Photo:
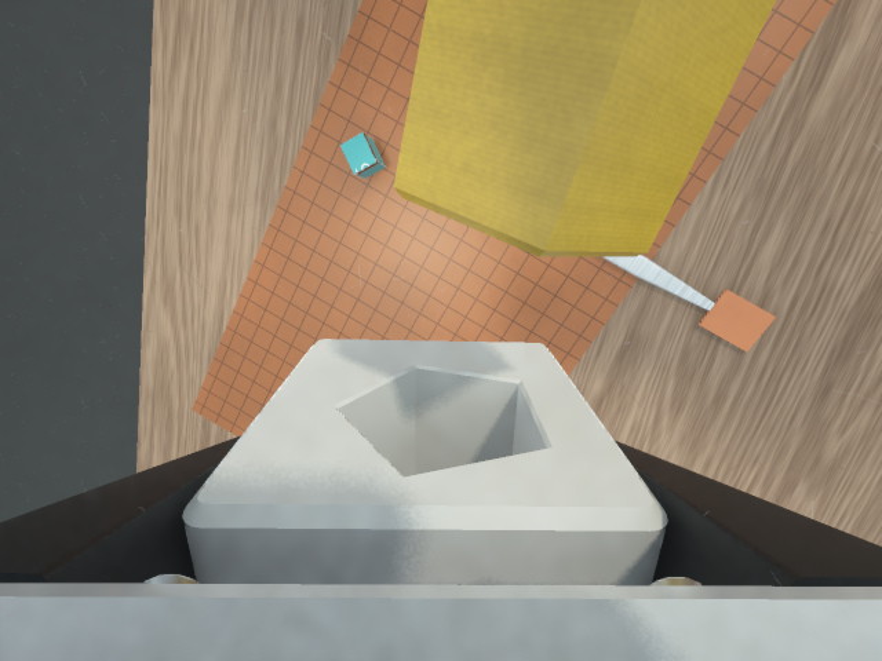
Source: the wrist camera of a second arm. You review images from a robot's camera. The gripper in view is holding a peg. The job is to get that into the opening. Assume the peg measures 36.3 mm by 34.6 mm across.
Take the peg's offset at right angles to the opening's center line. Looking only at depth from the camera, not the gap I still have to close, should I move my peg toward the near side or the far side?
Toward the far side.
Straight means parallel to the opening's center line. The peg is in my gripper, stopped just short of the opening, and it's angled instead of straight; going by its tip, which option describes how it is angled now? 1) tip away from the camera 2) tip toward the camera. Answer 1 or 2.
1
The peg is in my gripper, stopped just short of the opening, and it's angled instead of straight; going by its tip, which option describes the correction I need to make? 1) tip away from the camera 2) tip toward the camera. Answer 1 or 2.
2
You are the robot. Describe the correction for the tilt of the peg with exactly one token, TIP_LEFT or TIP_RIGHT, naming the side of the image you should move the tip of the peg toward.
TIP_RIGHT
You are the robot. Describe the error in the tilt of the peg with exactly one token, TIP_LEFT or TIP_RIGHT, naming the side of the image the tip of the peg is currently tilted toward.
TIP_LEFT
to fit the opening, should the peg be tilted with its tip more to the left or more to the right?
right
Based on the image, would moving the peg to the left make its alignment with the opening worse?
No
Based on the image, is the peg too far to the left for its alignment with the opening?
No
